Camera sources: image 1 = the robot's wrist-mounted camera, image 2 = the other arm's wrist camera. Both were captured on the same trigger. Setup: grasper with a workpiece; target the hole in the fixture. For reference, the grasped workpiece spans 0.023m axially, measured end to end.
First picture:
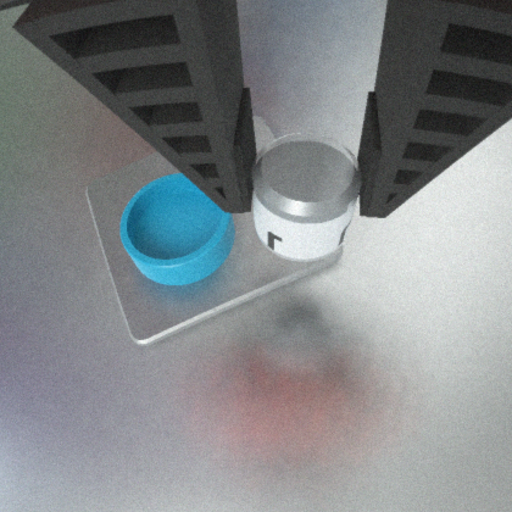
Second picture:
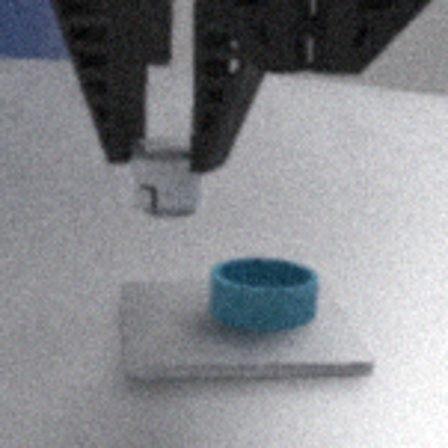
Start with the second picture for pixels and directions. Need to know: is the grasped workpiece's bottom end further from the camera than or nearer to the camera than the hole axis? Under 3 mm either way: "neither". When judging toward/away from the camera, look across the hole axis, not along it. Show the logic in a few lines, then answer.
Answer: The second picture: leading end at [168, 211], hole at [265, 273]
The first picture: leading end at [301, 224], hole at [173, 216]
Let g be the gap along the axis, d the offset away from the second picture's camera, and s the offset to the right in the second picture
s ≈ -31.5 mm
In the second picture it looks 18.6 mm out along the axis: 0.95 g + 0.32 d + 0.02 s = 18.6
In the first picture it looks -14.2 mm out along the axis: 0.6 g - 0.79 d + 0.1 s = -14.2
Solving: g = 12.4 mm, d = 23.4 mm
Final answer: further

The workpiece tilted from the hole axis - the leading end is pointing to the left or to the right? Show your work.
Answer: Leading end at [168, 211]
20 mm back along its center line: [167, 151]
If it were straight, that would be at [170, 151]
The difference has a component of 2.7 px to the left
At about 3.08 px/mm, that's 2.7 / 3.08 = 0.9 mm
Its top leans asin(0.9 / 20) = 3° that way, so its leading end points to the right
Final answer: right
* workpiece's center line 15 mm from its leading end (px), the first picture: [305, 189]
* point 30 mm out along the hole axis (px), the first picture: [145, 149]
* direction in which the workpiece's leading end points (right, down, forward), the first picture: [-0.05, 0.27, 0.96]
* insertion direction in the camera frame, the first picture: [0.00, 0.28, 0.96]
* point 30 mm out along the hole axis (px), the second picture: [271, 178]
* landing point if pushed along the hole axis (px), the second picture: [167, 247]
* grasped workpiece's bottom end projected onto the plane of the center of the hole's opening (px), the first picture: [301, 249]
